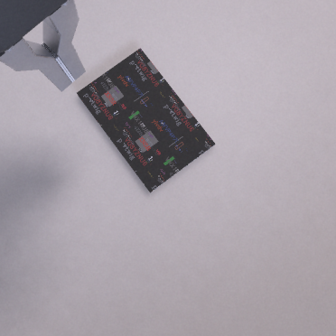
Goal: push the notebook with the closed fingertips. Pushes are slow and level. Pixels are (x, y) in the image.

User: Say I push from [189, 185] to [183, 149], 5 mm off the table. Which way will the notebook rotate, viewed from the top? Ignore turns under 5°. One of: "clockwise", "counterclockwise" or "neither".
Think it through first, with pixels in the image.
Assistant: In the image, it goes mostly up.
The center of mass is at [145, 119].
The push's line passes right of the center of mass.
Pushing up, right of the center of mass, turns it counterclockwise.
Answer: counterclockwise
